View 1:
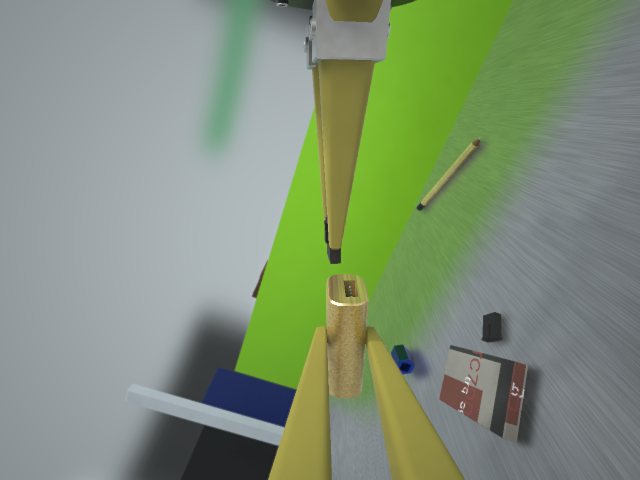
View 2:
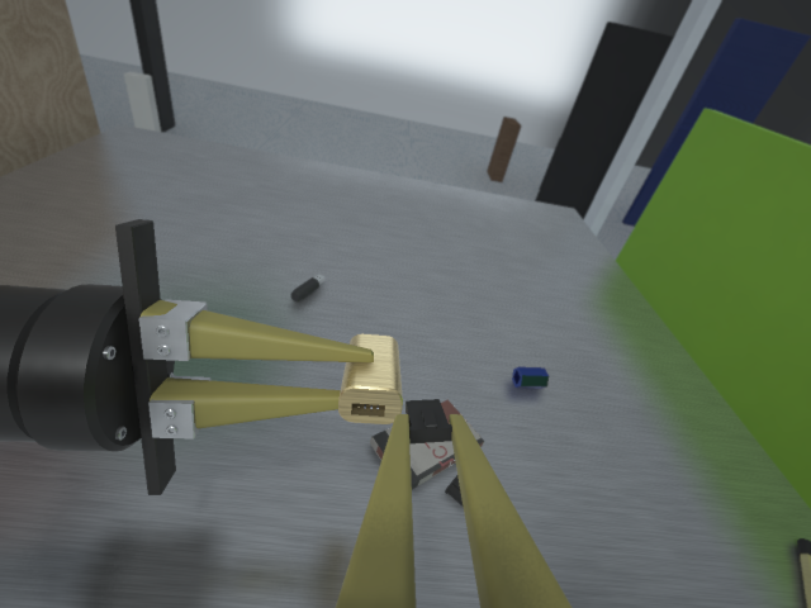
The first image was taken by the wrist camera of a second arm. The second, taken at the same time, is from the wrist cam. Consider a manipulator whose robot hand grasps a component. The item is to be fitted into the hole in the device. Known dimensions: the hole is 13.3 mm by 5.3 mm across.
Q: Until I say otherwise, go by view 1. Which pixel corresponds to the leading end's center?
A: [333, 258]

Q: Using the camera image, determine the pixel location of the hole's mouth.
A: [350, 288]

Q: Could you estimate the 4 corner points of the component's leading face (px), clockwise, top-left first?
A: [327, 254], [336, 253], [341, 263], [330, 264]

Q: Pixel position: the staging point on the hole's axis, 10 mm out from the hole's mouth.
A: [351, 267]

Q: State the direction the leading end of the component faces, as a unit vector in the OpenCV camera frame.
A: [0.03, 0.94, 0.33]

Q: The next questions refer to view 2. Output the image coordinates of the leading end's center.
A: [422, 405]

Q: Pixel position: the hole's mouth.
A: [368, 410]

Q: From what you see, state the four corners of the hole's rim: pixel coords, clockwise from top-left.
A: [351, 403], [385, 405], [384, 416], [350, 414]

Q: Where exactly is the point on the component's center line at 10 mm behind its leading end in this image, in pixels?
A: [426, 420]

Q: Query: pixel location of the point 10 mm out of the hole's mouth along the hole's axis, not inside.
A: [367, 425]

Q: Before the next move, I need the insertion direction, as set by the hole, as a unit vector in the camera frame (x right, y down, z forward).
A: [-0.05, -0.33, 0.94]

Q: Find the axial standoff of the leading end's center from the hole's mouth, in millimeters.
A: 4 mm

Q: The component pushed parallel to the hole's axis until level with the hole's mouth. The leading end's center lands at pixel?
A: [421, 399]

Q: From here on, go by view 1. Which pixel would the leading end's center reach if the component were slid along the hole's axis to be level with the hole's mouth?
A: [333, 266]

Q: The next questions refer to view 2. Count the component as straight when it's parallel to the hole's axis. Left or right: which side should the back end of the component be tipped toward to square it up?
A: Left

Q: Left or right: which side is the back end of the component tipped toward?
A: Right

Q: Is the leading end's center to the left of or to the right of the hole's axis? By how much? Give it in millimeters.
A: Right, 21 mm

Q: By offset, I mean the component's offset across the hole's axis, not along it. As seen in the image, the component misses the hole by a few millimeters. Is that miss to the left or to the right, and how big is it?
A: To the right, 21 mm

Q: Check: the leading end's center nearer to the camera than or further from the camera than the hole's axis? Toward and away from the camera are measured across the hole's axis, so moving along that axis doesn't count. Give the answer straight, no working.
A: Nearer

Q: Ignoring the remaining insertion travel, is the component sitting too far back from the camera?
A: No.

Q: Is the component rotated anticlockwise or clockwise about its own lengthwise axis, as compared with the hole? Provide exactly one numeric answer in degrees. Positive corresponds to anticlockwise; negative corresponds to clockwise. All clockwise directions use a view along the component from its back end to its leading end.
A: 5

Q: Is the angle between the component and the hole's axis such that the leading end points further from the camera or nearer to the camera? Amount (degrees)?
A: Further, 1°

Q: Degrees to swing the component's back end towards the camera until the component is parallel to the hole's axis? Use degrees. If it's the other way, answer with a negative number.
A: -1

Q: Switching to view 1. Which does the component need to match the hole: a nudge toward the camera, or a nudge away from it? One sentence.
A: It needs a nudge toward the camera.

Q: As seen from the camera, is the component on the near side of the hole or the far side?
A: far

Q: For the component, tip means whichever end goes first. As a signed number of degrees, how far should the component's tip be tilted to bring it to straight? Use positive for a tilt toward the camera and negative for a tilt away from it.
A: -4°
